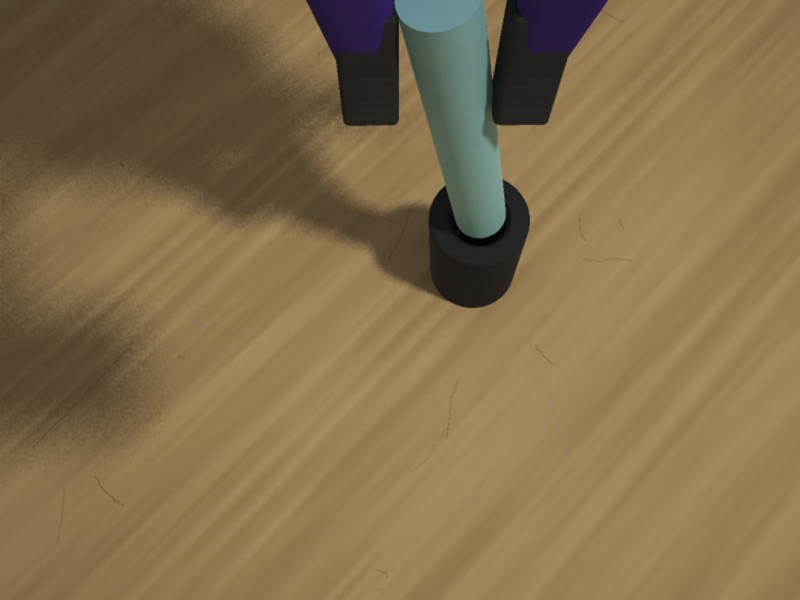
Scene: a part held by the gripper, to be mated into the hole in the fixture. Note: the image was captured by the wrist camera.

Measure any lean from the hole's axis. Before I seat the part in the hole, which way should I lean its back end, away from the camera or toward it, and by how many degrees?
Away from the camera, by 2 degrees.

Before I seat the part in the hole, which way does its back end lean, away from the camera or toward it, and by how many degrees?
Toward the camera, by 2 degrees.

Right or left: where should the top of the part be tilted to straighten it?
right

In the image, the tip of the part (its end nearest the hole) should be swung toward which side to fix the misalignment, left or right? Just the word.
left
